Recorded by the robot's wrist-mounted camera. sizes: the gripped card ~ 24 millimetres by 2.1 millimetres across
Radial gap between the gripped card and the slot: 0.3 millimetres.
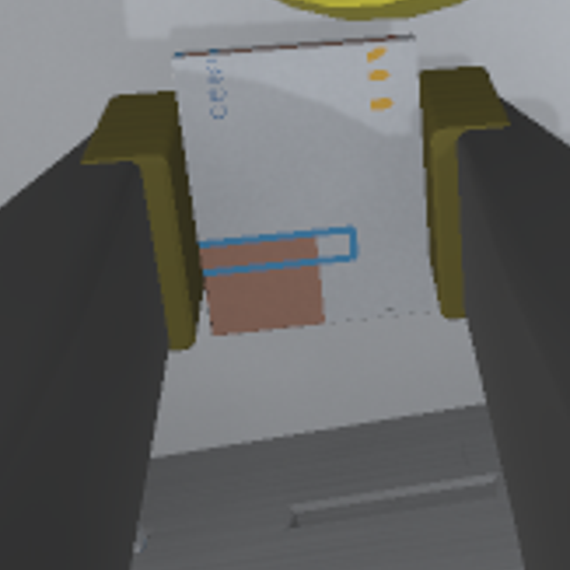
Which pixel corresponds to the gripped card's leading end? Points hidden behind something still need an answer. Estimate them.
[323, 319]
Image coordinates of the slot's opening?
[389, 501]
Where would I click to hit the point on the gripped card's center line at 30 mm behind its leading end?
[297, 64]
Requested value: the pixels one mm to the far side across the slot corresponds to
5.4
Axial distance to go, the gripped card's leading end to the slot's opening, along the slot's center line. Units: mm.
25 mm
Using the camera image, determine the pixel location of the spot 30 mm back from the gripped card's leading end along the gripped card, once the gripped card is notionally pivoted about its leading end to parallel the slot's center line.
[241, 69]
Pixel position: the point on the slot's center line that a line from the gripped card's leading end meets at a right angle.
[331, 322]
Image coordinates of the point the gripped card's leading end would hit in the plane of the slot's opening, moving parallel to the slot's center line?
[382, 497]
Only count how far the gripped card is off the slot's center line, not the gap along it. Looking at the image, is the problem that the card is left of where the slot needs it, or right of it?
It's left of it.
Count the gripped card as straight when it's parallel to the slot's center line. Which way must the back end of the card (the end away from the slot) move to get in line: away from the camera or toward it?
Away from the camera
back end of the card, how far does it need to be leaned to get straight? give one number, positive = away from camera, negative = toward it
+4°
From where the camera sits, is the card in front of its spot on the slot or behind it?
behind
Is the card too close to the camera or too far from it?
Too far
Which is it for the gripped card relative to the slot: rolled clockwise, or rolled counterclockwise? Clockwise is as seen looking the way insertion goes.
Counterclockwise
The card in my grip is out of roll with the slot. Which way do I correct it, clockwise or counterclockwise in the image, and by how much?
Clockwise, by 12°.
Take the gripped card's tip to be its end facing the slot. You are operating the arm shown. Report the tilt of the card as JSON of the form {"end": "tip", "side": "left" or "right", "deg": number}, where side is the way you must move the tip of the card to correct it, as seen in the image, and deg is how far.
{"end": "tip", "side": "right", "deg": 10}
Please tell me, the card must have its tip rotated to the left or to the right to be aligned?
To the right.
